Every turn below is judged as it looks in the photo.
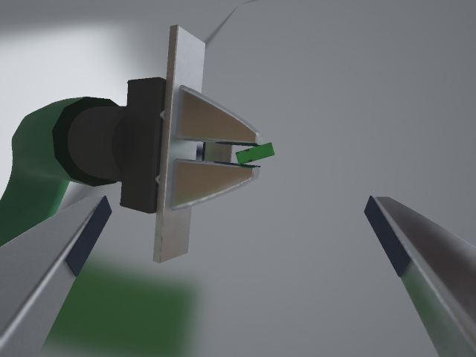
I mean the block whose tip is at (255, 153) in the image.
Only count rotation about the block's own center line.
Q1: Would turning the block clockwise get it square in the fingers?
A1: Yes
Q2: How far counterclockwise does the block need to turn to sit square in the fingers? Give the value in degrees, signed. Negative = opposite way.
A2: -22
